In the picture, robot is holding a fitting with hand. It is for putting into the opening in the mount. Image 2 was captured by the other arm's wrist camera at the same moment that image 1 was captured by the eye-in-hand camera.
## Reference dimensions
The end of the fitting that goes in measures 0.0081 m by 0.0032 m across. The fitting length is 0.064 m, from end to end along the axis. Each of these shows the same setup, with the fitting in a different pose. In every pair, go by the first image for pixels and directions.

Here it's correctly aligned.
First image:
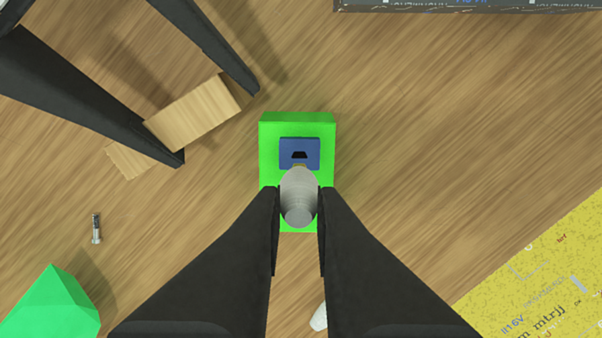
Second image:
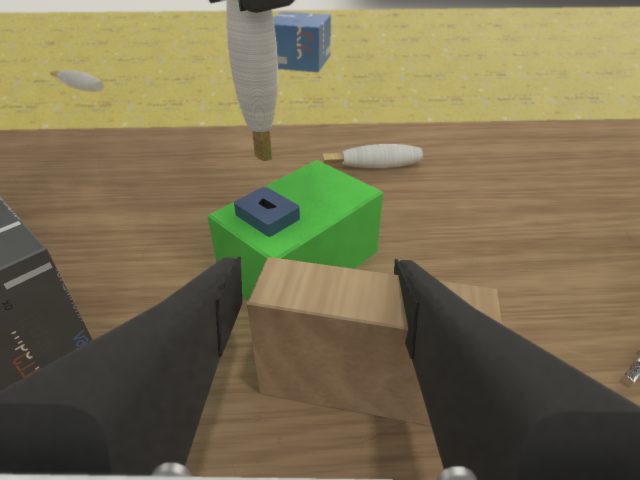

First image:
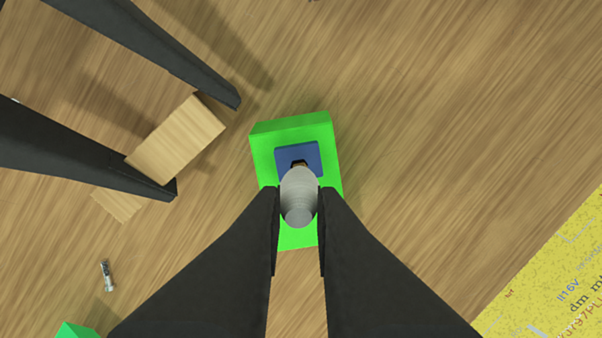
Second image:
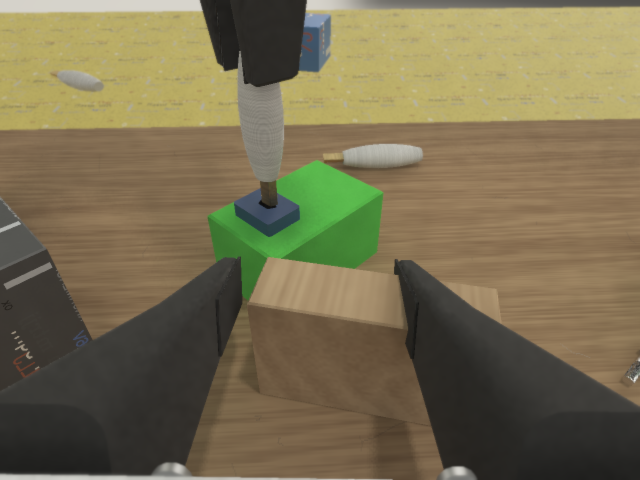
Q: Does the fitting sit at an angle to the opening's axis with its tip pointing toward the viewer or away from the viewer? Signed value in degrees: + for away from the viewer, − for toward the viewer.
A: 0
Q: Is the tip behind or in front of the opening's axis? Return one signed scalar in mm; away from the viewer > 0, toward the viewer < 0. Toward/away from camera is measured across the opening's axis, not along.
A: 1.3
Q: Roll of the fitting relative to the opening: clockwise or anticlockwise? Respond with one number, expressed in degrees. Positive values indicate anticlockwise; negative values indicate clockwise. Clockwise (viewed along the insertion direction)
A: 2
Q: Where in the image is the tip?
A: (299, 166)
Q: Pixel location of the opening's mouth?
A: (298, 163)
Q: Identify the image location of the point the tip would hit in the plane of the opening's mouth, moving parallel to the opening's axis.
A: (299, 166)

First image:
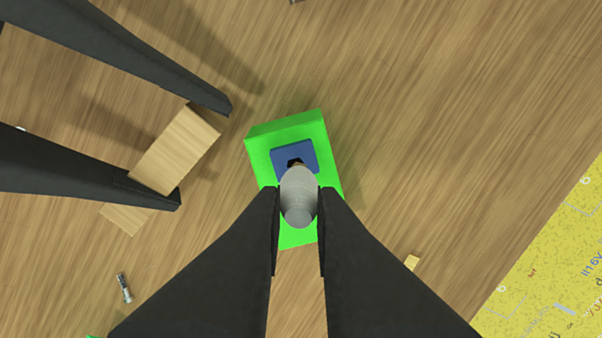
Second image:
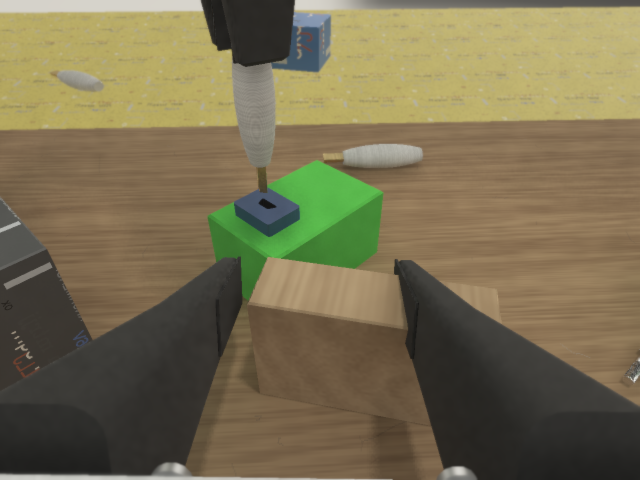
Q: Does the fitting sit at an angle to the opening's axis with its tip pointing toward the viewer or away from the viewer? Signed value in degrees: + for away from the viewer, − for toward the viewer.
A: 0
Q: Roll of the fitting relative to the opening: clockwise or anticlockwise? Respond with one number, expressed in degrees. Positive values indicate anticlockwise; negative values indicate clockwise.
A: -32
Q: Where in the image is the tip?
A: (300, 165)
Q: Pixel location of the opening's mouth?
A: (294, 162)
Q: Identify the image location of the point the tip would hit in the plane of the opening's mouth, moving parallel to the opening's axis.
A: (300, 162)

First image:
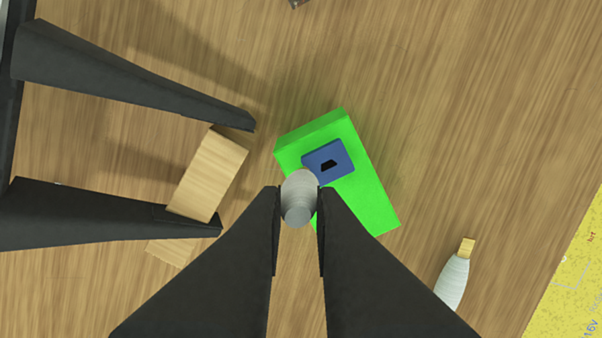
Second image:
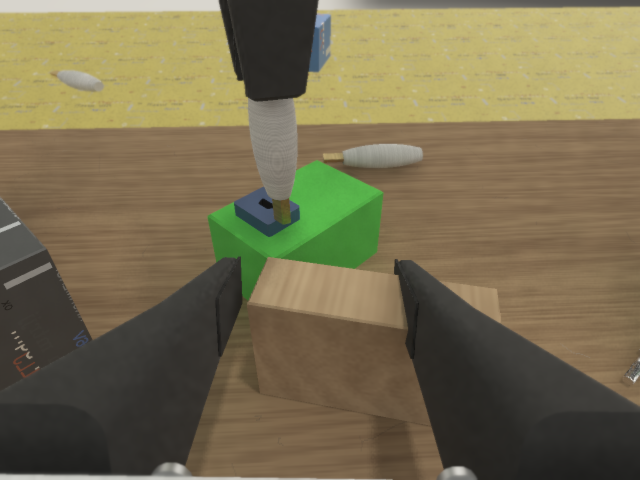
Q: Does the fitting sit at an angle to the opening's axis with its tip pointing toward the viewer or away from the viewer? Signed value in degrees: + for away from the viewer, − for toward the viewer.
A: 1
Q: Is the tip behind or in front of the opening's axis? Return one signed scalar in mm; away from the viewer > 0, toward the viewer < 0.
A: 1.8
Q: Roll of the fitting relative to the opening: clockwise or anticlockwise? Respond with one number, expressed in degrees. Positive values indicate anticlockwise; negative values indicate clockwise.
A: 0
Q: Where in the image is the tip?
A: (301, 170)
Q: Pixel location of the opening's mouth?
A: (327, 165)
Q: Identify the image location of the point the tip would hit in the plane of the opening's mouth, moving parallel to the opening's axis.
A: (301, 170)
